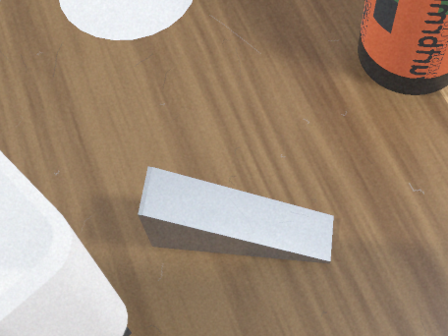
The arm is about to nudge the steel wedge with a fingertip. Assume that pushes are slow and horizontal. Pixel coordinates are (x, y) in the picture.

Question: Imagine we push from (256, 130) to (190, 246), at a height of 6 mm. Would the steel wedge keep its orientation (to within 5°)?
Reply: No
